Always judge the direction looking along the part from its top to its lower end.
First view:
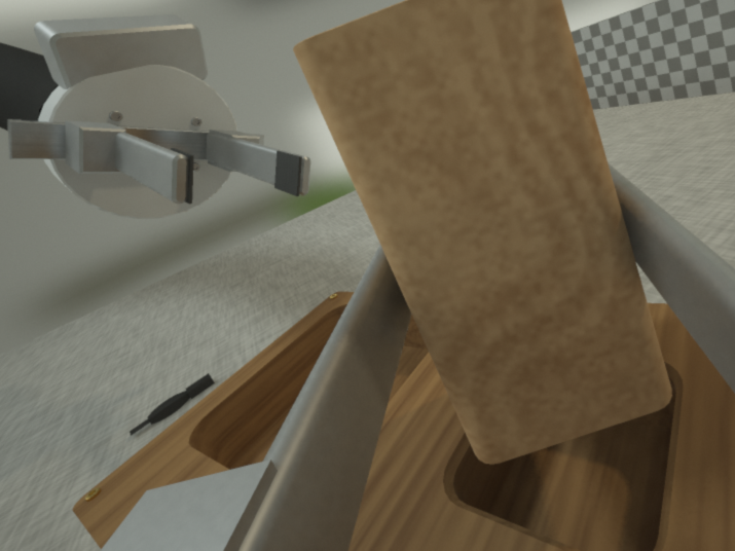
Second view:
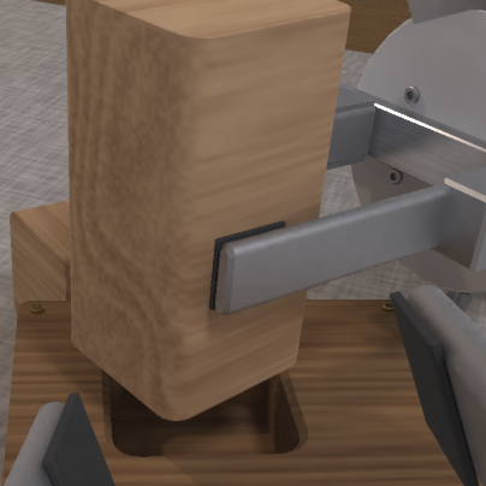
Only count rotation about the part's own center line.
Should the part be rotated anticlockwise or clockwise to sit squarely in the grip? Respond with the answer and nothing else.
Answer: clockwise

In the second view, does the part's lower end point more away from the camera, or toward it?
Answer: away

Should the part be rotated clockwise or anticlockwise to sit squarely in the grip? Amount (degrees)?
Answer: clockwise, 5°
